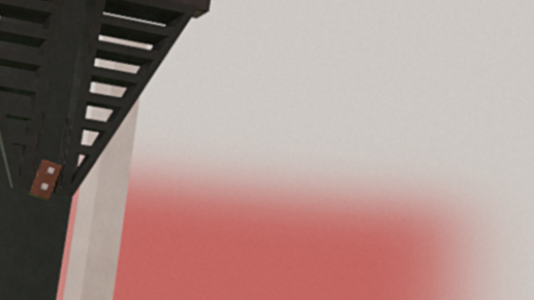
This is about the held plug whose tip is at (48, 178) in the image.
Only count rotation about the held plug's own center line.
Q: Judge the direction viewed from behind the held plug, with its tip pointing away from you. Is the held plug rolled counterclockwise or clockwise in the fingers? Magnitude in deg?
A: counterclockwise, 11 degrees
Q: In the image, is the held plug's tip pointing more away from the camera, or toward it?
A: toward
